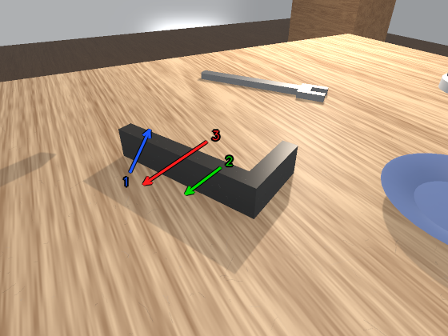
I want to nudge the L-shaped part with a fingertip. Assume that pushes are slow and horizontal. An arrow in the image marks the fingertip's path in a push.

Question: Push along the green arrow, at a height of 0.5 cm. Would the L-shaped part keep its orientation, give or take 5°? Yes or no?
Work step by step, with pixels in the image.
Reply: The push goes from (220, 168) to (186, 193).
In the image, it goes mostly left.
The center of mass is at (208, 167). Projected to the push's height, it's at (208, 176).
The push's line passes through the center of mass.
Pushing left, through the center of mass, slides it with almost no turn.
Answer: Yes
